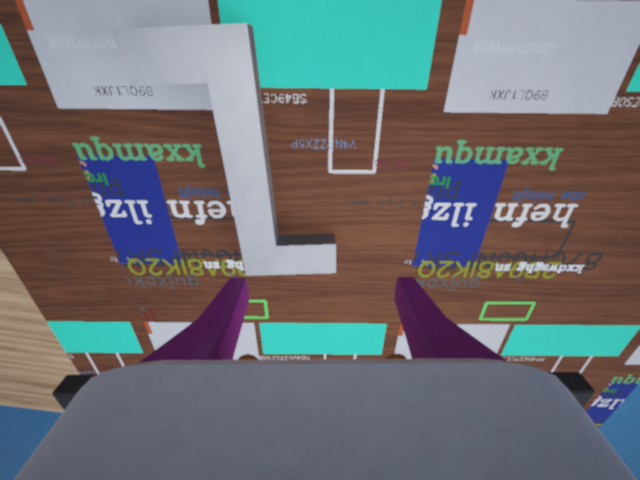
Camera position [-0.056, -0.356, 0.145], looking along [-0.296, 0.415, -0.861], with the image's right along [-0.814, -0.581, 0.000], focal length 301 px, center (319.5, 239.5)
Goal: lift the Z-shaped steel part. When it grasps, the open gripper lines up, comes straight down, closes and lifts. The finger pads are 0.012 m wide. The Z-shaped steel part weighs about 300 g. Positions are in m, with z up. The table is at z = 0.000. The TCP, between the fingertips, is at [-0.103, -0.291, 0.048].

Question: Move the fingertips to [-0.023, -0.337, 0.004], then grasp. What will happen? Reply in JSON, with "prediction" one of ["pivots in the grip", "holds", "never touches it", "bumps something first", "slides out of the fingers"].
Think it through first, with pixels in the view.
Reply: Open fingertips: [150, 52] and [302, 51]
Their height above the table: 0.004 m
Way in: a finger hits the Z-shaped steel part at [134, 36].
Answer: {"prediction": "bumps something first"}

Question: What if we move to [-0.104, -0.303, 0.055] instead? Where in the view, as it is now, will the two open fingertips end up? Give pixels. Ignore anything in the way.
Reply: [262, 281] and [423, 280]

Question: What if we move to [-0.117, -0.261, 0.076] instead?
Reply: [228, 400] and [384, 399]
